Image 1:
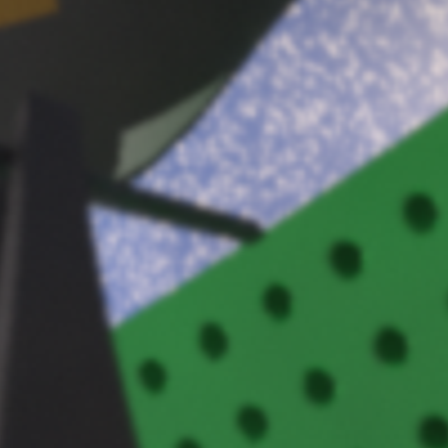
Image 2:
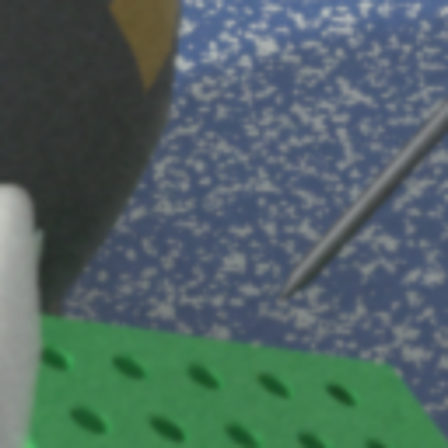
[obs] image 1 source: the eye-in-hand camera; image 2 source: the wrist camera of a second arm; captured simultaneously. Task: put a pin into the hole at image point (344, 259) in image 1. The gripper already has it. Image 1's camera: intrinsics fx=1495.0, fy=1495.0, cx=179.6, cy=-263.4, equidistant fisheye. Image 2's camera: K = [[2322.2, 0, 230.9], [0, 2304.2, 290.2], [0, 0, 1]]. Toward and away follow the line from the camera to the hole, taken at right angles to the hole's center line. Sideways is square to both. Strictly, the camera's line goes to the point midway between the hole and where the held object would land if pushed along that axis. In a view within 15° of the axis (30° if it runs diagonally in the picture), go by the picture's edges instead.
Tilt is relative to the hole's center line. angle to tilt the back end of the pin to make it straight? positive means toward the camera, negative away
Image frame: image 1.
-17°
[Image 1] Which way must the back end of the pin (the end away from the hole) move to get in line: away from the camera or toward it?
Away from the camera
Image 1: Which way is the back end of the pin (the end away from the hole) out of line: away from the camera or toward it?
Toward it
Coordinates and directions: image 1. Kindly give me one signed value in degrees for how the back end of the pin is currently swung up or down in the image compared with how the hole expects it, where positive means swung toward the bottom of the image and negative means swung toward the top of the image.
-9°
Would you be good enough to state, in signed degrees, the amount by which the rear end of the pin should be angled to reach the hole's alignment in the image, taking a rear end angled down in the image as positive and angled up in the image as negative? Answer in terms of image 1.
+9°
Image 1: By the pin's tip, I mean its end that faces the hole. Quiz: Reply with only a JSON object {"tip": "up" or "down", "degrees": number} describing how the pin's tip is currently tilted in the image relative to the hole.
{"tip": "down", "degrees": 9}
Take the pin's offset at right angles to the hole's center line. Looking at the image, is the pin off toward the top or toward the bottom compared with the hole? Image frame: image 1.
It's off toward the top of the image.
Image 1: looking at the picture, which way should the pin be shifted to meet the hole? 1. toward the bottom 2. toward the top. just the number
1
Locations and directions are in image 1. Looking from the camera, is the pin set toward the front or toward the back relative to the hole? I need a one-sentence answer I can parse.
It is set toward the back.
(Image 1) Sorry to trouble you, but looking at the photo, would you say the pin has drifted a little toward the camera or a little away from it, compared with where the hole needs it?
away
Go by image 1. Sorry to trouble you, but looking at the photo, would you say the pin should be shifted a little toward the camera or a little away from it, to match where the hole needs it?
toward
